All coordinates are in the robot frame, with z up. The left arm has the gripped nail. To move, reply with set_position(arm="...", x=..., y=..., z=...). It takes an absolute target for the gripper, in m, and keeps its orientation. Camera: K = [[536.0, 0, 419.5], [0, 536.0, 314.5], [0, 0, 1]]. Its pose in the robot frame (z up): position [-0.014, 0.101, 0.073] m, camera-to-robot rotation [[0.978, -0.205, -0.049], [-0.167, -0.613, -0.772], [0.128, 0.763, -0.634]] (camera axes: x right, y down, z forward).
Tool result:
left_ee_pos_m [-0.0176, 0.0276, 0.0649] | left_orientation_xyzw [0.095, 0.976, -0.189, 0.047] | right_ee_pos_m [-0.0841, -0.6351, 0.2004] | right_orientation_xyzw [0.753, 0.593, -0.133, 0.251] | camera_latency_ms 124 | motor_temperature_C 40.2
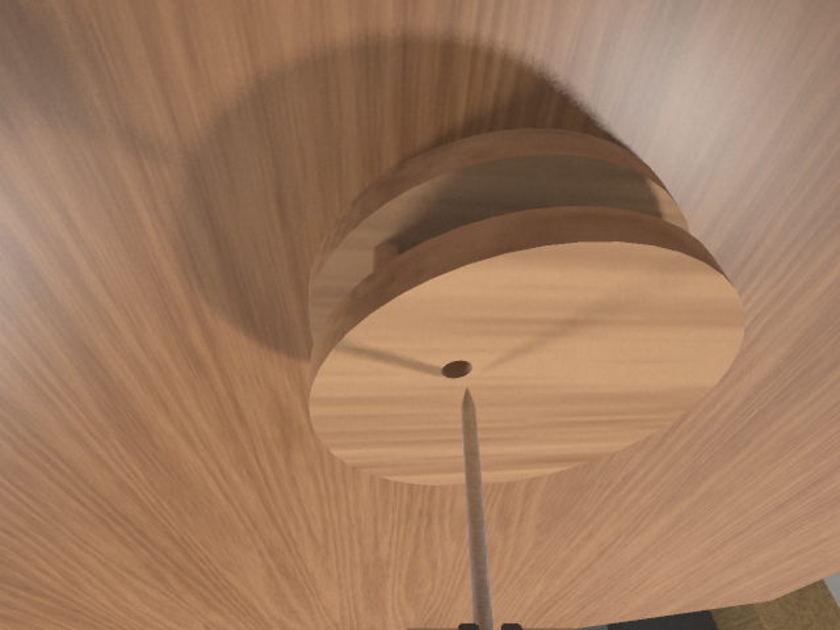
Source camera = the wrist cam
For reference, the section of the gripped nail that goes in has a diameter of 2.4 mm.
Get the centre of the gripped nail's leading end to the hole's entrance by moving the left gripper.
set_position(arm="left", x=-0.0186, y=0.0308, z=0.0631)
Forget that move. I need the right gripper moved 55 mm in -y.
set_position(arm="right", x=-0.0841, y=-0.6901, z=0.2004)
